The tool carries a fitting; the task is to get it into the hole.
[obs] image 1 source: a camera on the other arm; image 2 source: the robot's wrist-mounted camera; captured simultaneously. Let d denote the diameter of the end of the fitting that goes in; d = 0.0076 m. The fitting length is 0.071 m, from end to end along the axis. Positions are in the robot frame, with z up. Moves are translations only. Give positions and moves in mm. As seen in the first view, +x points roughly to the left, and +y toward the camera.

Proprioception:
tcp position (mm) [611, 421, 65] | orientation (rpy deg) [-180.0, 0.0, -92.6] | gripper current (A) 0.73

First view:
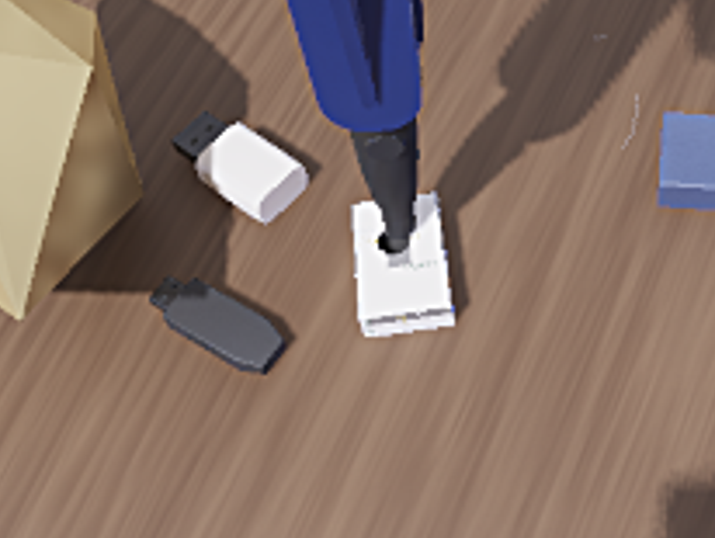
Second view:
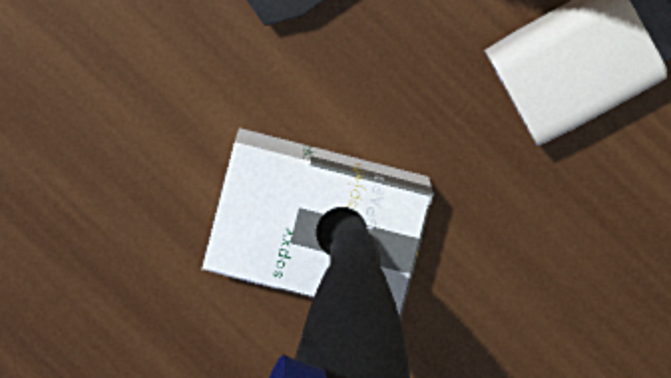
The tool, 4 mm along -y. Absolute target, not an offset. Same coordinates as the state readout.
[611, 417, 65]
